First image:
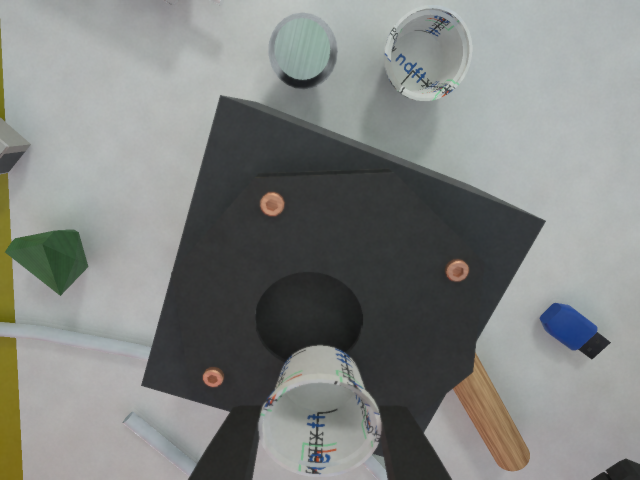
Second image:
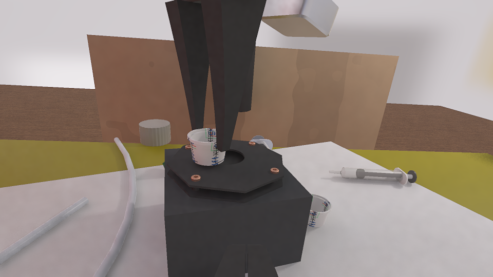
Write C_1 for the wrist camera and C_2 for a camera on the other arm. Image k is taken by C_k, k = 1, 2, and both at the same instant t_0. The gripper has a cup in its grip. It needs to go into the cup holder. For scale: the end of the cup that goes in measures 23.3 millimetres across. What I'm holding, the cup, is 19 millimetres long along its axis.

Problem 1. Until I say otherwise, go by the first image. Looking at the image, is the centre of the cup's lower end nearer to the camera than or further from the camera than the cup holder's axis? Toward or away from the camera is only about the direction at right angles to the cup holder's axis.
Further

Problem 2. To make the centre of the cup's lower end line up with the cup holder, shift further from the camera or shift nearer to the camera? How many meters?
Nearer, 0.017 m

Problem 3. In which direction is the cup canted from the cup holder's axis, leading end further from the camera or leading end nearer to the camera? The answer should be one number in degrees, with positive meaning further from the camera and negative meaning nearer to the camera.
0

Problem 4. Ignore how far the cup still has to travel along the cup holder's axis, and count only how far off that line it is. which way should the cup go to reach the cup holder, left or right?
left

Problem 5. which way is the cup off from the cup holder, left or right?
right
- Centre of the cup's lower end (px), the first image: (319, 379)
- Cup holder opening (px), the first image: (308, 321)
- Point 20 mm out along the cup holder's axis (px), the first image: (306, 365)
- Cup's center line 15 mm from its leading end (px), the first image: (319, 418)
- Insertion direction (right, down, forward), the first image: [0.00, -0.31, 0.95]
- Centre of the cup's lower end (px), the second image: (208, 158)
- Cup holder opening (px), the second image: (225, 156)
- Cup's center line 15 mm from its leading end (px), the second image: (208, 139)
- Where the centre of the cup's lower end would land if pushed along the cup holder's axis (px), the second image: (208, 162)
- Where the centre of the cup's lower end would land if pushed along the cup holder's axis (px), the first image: (319, 372)

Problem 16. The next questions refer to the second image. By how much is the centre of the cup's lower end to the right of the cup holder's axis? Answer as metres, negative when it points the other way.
-0.013
